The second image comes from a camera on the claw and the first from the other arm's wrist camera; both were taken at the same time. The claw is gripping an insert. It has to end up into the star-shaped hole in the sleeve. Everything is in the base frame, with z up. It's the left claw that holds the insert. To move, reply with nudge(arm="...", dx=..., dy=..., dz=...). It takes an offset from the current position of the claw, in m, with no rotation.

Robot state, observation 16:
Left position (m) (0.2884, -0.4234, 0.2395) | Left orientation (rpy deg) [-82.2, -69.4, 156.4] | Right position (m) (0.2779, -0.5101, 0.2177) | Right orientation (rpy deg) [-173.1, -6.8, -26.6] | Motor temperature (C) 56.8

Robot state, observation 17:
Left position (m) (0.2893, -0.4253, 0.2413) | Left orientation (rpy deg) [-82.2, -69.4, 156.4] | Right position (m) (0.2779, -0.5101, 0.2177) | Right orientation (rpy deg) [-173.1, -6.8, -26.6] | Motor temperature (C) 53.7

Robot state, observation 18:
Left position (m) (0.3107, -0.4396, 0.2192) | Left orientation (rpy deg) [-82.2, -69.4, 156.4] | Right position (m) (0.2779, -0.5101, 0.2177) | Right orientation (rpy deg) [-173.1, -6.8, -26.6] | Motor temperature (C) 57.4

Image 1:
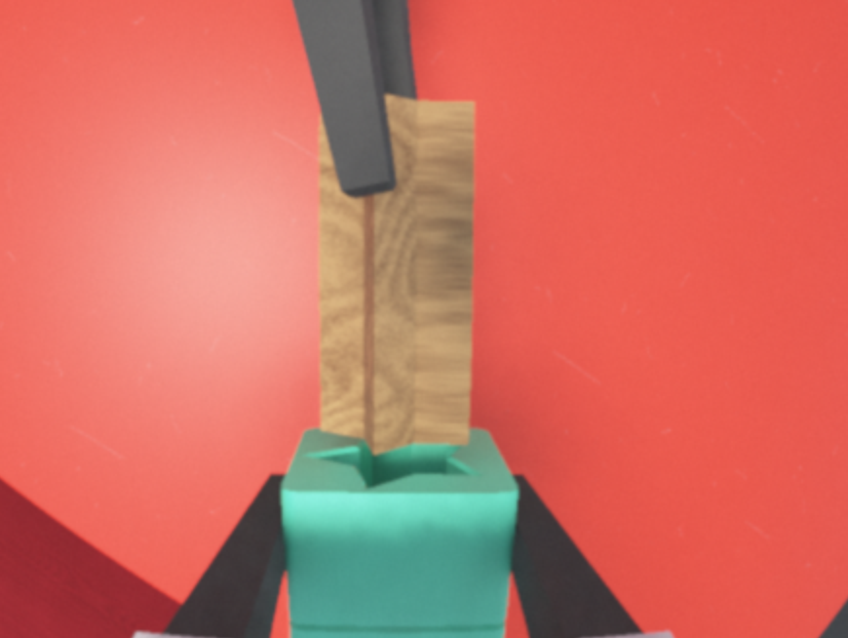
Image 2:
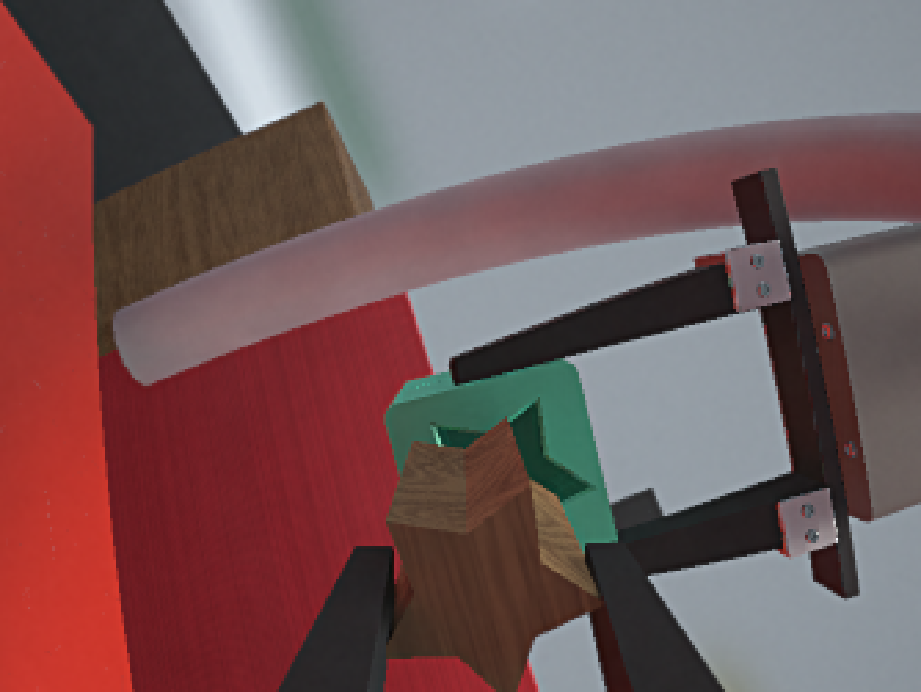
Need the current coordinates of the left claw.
(0.3107, -0.4396, 0.2192)
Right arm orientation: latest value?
[-173.1, -6.8, -26.6]
